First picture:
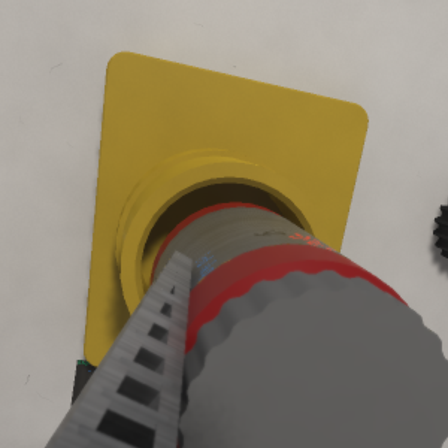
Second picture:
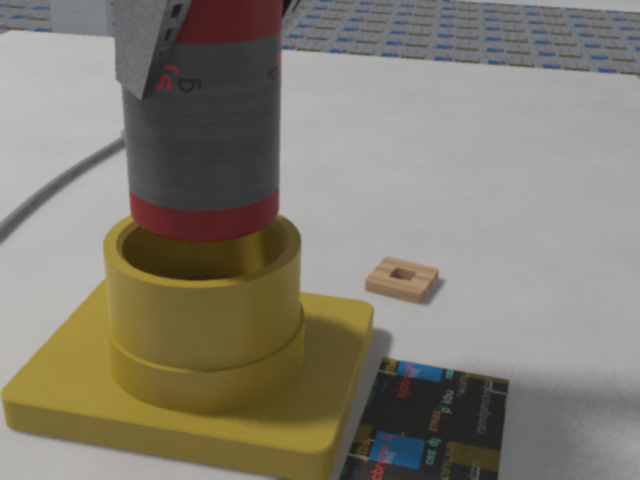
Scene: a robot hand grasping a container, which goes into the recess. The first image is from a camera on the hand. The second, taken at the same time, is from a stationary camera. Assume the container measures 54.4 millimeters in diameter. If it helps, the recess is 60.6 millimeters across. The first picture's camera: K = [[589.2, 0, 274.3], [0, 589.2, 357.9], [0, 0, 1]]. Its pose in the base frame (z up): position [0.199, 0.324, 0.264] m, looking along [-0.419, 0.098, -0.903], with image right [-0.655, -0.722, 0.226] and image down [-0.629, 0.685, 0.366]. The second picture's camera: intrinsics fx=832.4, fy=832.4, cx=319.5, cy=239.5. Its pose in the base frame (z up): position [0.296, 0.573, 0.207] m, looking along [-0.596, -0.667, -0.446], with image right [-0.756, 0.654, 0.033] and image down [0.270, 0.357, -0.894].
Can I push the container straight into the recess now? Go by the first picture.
Yes. It's lined up and straight, so push it straight in.
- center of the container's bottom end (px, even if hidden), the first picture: (234, 286)
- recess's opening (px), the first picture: (230, 274)
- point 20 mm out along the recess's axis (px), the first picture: (240, 289)
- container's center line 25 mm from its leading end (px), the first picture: (248, 308)
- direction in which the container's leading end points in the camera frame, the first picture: [-0.23, -0.37, 0.90]
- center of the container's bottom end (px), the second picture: (205, 211)
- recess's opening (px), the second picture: (203, 238)
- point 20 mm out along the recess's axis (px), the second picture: (201, 190)
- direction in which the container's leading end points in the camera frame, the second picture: [-0.04, 0.90, 0.44]
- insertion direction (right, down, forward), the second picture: [-0.03, 0.89, 0.45]
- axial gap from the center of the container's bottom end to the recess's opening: 11.6 mm
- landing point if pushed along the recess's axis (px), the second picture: (206, 239)
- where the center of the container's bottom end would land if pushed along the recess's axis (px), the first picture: (228, 277)
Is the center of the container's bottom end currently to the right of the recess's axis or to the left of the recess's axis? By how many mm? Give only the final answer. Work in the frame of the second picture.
1.1 mm right
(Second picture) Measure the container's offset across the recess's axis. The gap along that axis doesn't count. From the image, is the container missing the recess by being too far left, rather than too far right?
No
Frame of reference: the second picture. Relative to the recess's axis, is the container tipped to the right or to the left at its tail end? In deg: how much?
0 degrees
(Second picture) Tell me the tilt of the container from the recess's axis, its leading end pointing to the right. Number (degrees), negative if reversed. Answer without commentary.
0
